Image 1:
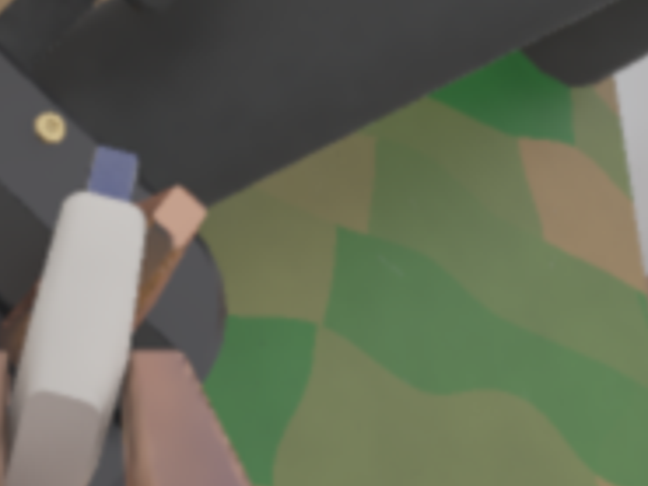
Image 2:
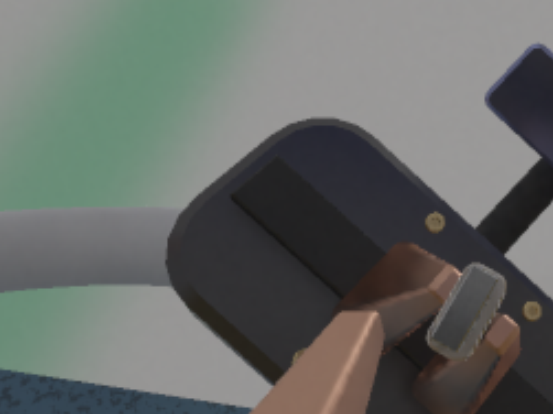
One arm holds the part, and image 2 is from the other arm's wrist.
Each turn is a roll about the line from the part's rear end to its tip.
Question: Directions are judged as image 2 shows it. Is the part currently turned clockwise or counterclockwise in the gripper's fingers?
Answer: counterclockwise
